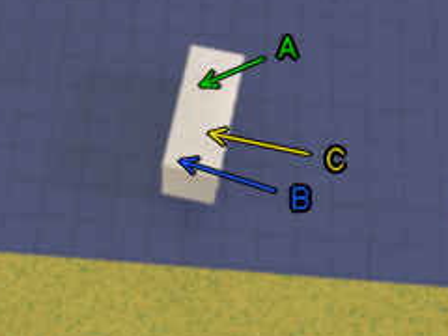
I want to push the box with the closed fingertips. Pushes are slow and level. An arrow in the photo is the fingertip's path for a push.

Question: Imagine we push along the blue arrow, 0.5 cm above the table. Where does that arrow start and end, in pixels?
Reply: From [274, 190] to [181, 161]

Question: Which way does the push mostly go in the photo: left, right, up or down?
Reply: left

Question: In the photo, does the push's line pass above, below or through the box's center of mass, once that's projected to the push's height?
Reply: Below it

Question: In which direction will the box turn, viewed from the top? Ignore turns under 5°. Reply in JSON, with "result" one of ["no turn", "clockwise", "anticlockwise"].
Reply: {"result": "clockwise"}
